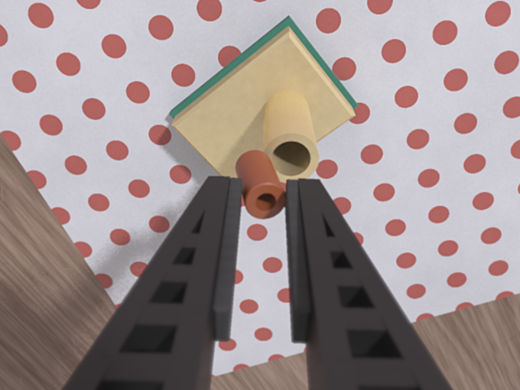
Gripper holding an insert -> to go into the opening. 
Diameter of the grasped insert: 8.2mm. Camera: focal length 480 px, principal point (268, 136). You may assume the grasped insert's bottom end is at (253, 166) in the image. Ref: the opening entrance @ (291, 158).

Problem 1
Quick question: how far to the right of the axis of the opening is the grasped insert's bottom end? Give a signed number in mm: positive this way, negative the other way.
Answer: -8.4
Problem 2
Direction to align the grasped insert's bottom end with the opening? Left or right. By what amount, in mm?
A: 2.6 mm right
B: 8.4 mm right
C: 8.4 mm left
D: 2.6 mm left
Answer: B
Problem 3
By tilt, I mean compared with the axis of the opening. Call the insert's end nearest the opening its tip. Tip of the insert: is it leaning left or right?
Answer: Left.
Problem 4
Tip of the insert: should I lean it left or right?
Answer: Right.
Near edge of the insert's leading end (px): (252, 150)
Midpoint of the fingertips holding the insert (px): (263, 191)
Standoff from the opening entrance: 3.5 mm
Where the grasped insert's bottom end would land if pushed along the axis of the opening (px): (254, 159)
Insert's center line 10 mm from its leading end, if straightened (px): (252, 189)
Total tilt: 11°
